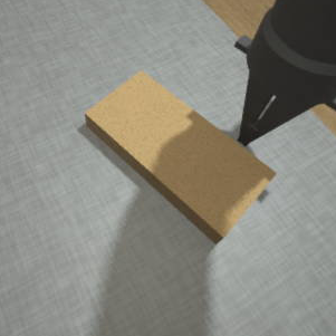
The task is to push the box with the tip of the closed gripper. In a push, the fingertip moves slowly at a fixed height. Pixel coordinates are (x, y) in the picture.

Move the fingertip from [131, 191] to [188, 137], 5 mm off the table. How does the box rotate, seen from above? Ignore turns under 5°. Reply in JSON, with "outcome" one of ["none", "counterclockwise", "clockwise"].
{"outcome": "none"}
